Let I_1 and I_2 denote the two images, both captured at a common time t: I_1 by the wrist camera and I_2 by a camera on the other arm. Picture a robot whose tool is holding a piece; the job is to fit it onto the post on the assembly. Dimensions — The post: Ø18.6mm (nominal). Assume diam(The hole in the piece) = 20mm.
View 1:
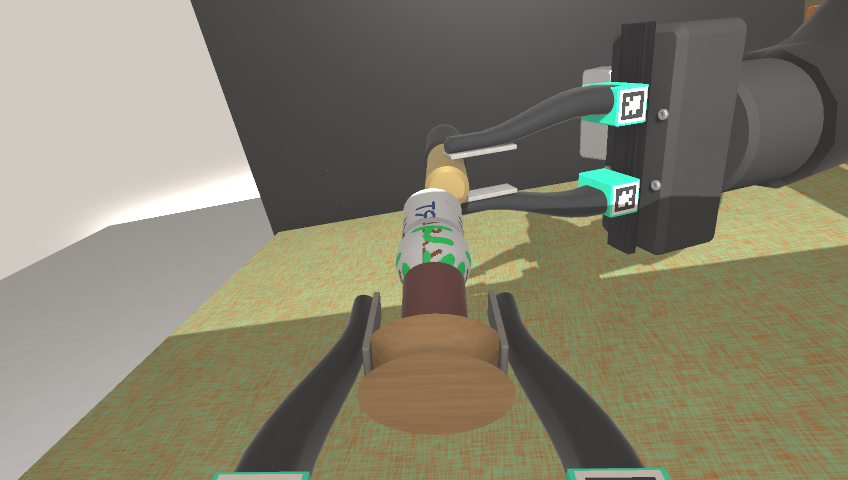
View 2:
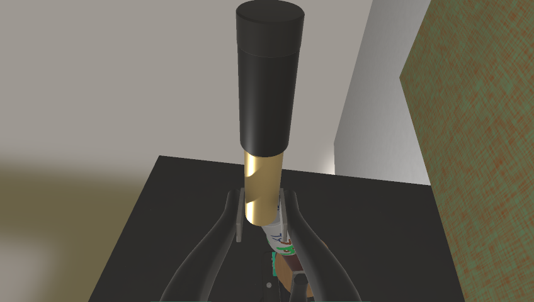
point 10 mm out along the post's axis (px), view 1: [447, 195]

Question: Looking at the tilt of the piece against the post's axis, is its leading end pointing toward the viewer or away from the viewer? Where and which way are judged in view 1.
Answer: toward

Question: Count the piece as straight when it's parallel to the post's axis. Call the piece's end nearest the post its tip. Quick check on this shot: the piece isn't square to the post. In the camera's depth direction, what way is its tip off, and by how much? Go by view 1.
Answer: Toward the camera, 21°
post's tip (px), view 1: [447, 189]
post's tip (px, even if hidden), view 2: [260, 214]
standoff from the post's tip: 4.4 mm
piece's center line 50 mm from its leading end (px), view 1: [434, 305]
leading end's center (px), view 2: [273, 209]
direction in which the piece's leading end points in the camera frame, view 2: [-0.33, -0.68, -0.65]
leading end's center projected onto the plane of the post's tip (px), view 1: [432, 208]
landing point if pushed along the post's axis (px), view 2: [273, 205]

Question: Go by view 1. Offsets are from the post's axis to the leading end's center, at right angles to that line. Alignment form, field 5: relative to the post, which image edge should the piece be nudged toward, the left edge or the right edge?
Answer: Right edge

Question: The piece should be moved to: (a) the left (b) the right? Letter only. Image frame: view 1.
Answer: b

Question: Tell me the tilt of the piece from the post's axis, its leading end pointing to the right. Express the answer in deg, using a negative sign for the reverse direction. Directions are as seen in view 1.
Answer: -1

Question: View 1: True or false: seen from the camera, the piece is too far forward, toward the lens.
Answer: False
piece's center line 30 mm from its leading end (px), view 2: [287, 234]
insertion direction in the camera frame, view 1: [0.03, -0.36, 0.93]
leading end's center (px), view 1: [432, 211]
